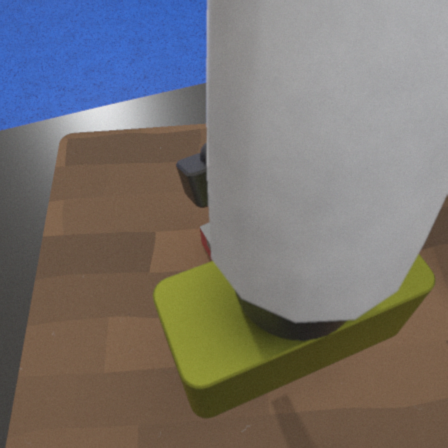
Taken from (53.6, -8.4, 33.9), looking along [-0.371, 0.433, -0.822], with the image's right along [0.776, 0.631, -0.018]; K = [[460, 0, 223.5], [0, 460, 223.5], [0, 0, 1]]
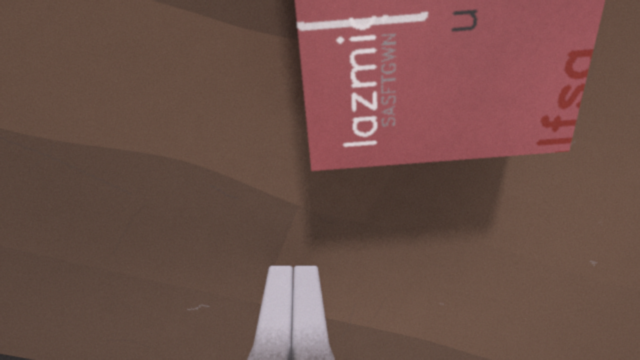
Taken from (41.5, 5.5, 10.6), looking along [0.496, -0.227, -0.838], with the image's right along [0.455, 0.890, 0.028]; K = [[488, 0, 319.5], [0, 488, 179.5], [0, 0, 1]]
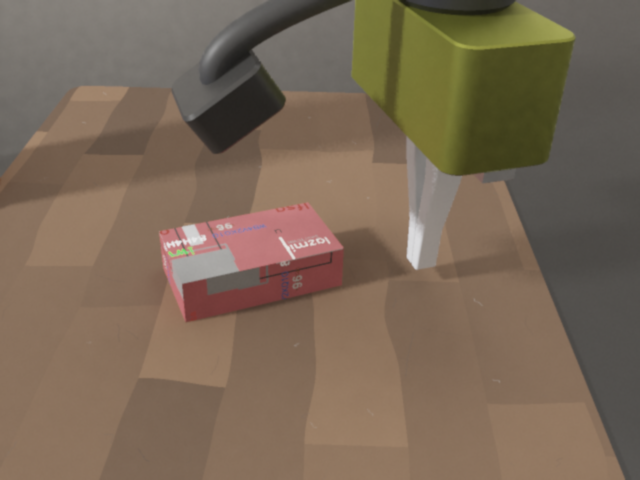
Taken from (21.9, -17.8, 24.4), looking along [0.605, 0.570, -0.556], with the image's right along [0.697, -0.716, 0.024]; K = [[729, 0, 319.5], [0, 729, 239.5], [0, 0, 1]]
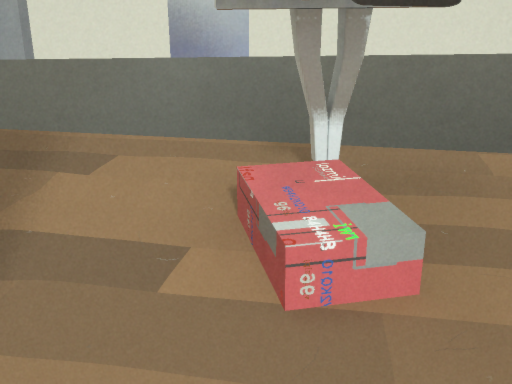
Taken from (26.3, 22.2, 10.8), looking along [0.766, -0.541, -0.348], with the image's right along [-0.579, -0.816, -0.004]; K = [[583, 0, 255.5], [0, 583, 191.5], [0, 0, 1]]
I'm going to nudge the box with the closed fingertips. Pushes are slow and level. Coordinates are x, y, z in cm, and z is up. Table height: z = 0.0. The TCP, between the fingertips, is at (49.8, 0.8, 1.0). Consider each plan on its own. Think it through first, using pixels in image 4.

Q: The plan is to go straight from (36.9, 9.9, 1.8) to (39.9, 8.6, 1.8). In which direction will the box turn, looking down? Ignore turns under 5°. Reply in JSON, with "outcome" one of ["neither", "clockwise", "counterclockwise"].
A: Center of mass: (316, 222)
Path: (383, 291) to (345, 245)
The line of the push goes through the center of mass.
That leaves almost no lever to turn it.
Answer: {"outcome": "neither"}

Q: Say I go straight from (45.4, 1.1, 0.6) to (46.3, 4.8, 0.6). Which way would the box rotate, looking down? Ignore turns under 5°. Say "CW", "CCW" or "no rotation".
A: Center of mass: (316, 222)
Path: (378, 190) to (309, 200)
Looking along the push, its line passes 3.8 cm right of the center of mass.
Pushing on the right turns it counterclockwise.
Answer: CCW

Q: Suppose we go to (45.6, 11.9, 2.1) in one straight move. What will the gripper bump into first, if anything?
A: Path of the gripper's tip: (324, 160) to (188, 208)
Height above the table: 1.0 cm to 2.1 cm
After 5.5 cm, a finger hits the box at (288, 163).
Answer: The box

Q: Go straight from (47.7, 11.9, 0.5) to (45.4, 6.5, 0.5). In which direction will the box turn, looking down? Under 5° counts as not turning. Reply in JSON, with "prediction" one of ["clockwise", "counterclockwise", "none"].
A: Center of mass: (316, 222)
Path: (166, 228) to (295, 216)
Looking along the push, its line passes 2.5 cm left of the center of mass.
Pushing on the left turns it clockwise.
Answer: {"prediction": "clockwise"}

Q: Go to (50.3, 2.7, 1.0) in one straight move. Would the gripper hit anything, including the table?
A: Path of the gripper's tip: (324, 160) to (293, 164)
Height above the table: 1.0 cm to 1.0 cm
Nothing is in the way.
Answer: No.
